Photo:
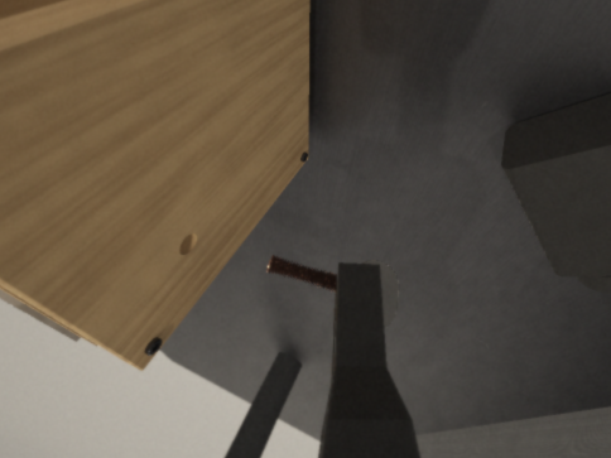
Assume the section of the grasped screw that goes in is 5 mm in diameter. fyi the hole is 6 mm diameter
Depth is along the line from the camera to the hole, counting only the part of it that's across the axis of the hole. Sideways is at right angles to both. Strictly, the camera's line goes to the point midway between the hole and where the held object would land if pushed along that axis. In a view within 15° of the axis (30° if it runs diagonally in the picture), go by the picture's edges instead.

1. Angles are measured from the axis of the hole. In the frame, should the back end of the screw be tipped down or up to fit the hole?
down
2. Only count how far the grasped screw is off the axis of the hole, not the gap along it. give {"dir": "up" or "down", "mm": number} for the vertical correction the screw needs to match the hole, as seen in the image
{"dir": "down", "mm": 3.9}
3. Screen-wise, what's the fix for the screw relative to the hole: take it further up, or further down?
Take it further down on the screen.
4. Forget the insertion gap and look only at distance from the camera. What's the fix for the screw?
Move it toward the camera.
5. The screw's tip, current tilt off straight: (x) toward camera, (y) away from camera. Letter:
x
